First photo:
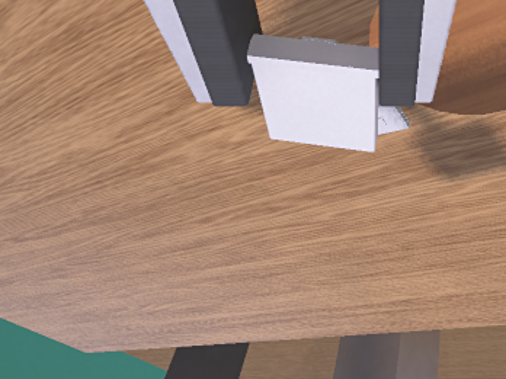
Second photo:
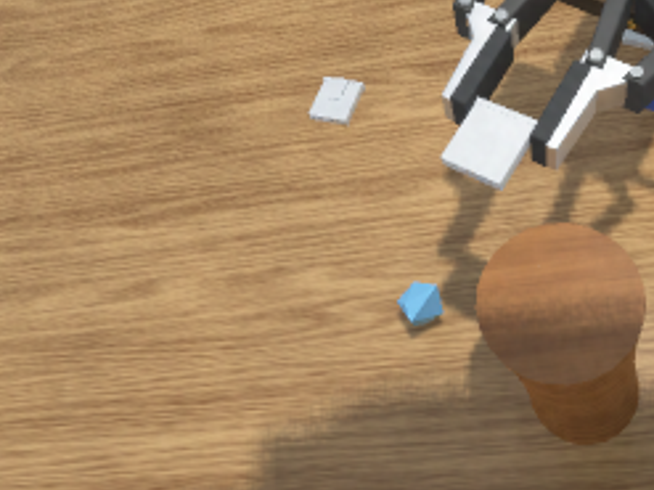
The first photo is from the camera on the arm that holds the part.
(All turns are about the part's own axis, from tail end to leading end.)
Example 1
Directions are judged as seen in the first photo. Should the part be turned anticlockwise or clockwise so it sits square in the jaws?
Anticlockwise

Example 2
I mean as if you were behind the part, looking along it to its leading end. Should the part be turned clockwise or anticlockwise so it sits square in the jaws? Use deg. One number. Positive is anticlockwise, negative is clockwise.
9

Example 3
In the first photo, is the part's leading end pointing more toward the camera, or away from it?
Away
